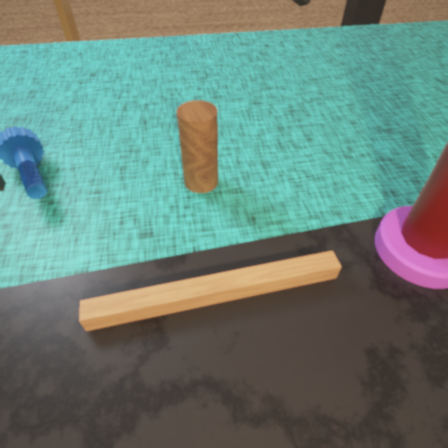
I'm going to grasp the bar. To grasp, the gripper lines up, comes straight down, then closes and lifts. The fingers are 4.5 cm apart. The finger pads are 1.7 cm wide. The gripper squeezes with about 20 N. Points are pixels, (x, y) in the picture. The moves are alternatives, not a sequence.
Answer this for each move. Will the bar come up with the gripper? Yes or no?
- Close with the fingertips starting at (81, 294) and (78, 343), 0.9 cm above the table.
Yes
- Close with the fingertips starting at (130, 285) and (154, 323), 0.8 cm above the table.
No
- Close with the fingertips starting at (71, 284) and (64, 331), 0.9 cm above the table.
No
